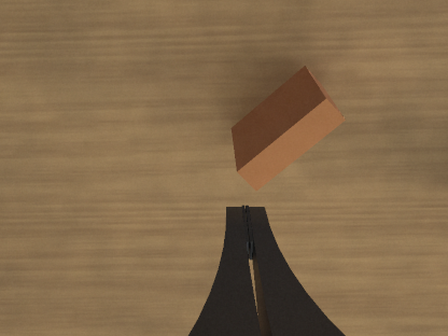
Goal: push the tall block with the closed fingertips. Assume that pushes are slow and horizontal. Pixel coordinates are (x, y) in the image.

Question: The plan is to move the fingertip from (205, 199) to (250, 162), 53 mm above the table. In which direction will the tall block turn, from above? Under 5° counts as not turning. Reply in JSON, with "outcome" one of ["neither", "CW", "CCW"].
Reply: {"outcome": "neither"}
